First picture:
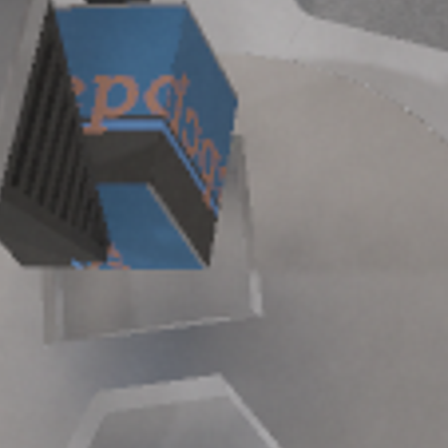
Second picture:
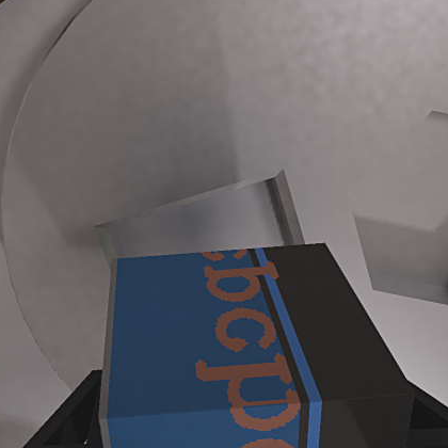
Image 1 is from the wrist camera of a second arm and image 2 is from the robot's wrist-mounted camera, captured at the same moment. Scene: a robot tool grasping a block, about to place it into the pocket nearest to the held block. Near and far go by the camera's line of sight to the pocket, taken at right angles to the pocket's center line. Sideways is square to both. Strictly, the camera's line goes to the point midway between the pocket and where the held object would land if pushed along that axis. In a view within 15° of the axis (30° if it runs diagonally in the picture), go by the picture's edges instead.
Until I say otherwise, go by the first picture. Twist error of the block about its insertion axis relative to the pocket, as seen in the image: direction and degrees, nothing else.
clockwise 14.5°

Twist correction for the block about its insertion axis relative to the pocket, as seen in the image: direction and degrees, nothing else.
counterclockwise 14.5°

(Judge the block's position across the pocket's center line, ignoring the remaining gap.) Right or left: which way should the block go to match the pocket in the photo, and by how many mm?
Left, 1.0 mm

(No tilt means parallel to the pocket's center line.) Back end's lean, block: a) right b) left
b

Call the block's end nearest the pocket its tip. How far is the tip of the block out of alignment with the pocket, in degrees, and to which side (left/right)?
9.4 degrees, right
